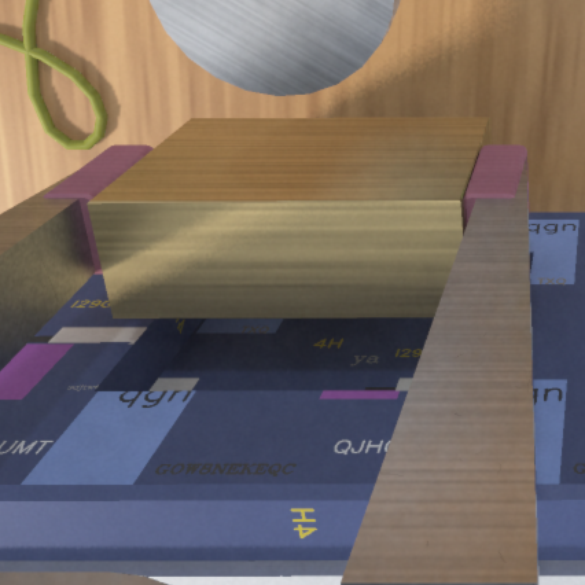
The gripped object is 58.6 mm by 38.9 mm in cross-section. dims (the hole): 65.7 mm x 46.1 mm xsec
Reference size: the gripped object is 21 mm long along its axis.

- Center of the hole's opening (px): [341, 312]
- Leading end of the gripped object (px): [324, 262]
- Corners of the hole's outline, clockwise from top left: [210, 252], [533, 252], [511, 390], [93, 391]
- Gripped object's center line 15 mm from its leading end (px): [314, 187]
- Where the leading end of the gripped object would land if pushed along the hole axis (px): [328, 294]
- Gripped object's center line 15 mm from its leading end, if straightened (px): [315, 187]

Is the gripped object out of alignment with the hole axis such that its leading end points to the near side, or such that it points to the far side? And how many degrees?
0°

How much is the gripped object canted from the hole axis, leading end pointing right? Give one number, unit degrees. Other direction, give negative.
0

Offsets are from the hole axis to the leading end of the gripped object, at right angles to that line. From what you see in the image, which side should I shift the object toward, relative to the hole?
The right

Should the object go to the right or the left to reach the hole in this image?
The right

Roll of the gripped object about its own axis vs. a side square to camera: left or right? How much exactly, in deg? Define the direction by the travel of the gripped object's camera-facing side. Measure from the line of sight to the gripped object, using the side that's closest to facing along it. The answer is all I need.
Left, 19°

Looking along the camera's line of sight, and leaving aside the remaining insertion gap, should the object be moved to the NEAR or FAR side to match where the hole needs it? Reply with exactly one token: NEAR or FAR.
NEAR

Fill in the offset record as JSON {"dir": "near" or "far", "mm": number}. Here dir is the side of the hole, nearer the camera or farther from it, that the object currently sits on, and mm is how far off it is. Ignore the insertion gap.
{"dir": "far", "mm": 7}
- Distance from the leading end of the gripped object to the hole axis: 8 mm
